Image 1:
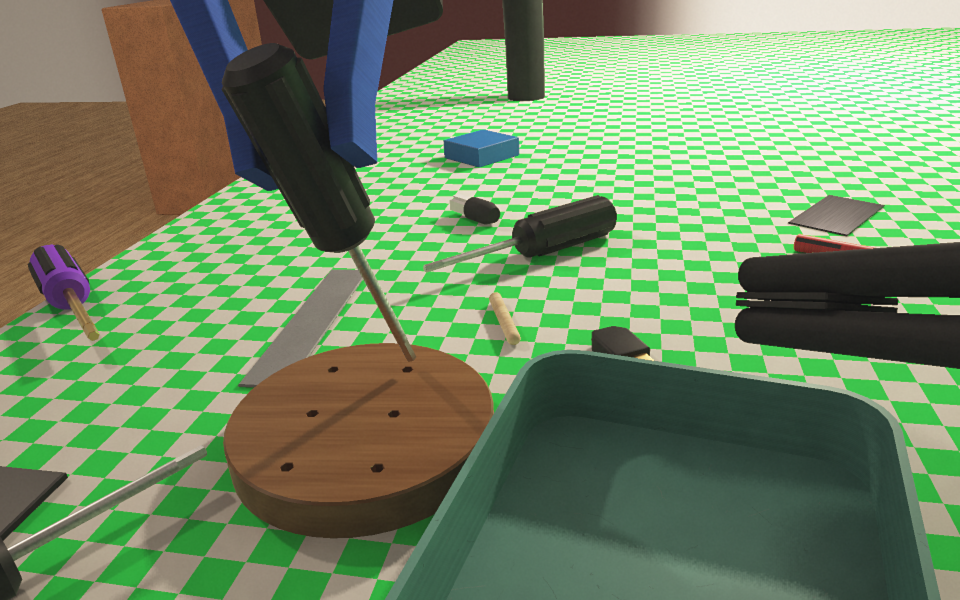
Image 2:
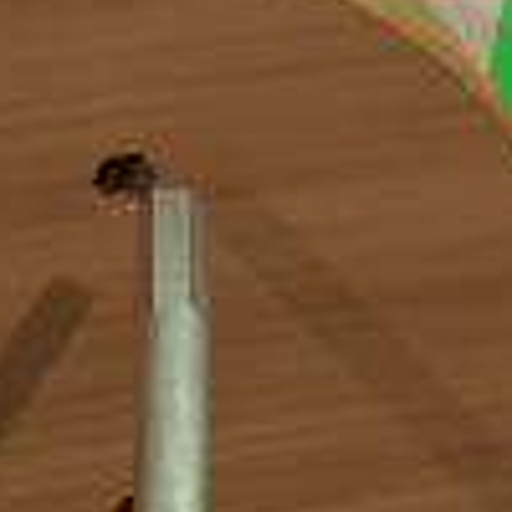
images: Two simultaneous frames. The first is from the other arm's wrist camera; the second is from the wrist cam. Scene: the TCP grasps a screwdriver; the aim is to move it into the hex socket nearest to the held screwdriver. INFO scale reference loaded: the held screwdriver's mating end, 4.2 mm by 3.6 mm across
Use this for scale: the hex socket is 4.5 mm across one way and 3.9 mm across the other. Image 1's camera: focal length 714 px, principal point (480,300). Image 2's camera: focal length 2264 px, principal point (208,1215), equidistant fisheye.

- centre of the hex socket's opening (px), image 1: (407,369)
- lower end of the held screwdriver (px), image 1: (411,358)
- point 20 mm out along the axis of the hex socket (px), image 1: (402,324)
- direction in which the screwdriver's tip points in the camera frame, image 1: [0.29, 0.72, 0.63]
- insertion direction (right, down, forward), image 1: [0.05, 0.89, 0.46]
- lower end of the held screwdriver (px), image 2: (171,205)
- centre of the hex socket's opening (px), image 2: (124,182)
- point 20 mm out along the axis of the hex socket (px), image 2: (198,358)
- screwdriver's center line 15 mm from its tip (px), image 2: (170,391)
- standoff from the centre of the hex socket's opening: 4.5 mm
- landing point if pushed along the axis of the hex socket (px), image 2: (155,168)
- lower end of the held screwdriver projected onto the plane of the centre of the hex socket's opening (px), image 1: (412,368)
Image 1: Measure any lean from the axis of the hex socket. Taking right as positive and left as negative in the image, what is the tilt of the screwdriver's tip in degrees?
16.0°
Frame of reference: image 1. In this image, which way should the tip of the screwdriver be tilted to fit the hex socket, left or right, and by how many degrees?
Left, 16.0 degrees
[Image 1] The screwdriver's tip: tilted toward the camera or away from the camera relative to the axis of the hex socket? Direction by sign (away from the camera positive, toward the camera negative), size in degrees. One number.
11.8
